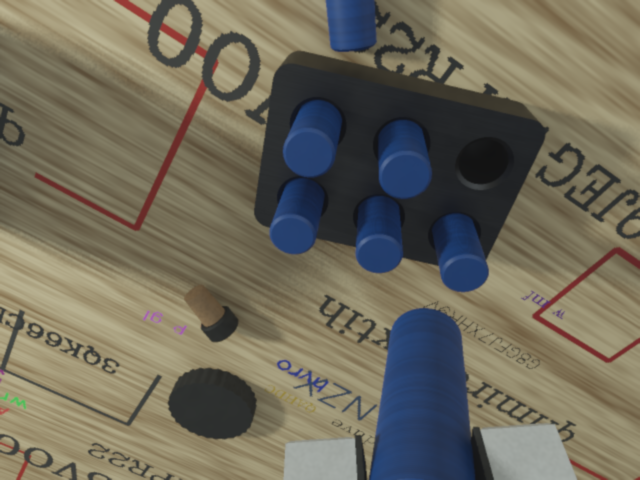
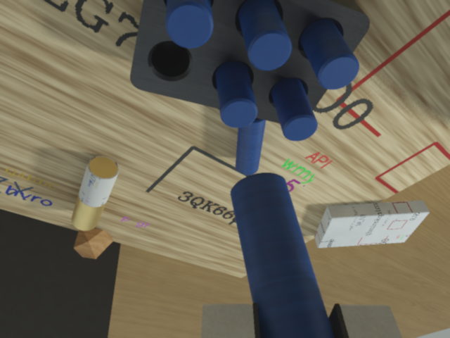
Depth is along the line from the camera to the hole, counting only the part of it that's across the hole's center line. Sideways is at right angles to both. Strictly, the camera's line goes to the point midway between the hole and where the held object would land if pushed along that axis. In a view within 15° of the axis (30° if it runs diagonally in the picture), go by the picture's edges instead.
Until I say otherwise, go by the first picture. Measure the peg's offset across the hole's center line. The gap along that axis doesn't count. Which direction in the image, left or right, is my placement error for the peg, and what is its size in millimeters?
Left, 30 mm
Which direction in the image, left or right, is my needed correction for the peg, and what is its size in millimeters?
Right, 30 mm
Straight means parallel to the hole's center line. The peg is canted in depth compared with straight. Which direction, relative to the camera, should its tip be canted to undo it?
Toward the camera
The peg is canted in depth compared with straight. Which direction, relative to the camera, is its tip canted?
Away from the camera
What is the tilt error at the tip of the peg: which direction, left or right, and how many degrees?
Right, 3°
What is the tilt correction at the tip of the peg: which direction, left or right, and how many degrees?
Left, 3°
